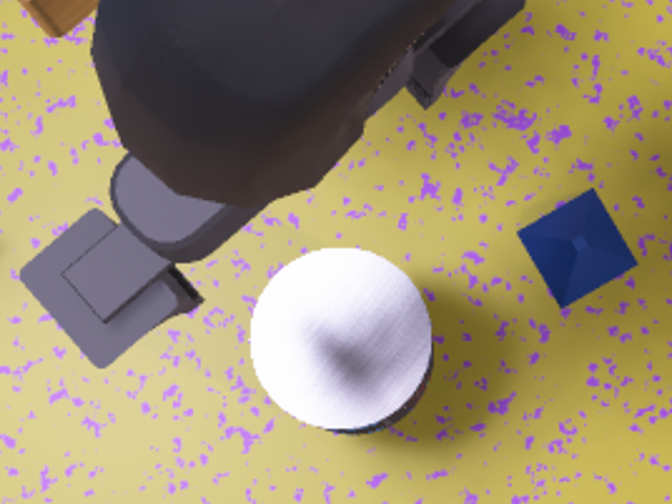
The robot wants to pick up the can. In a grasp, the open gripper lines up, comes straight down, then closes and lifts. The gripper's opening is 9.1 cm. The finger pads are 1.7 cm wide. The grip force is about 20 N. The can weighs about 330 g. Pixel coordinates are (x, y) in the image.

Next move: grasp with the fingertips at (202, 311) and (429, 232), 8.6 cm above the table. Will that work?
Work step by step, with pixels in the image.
Way in: clear.
The fingers overlap it by 3.6 cm from their tips.
They meet a corner or a slope.
That's too steep for friction to hold.
Answer: No.
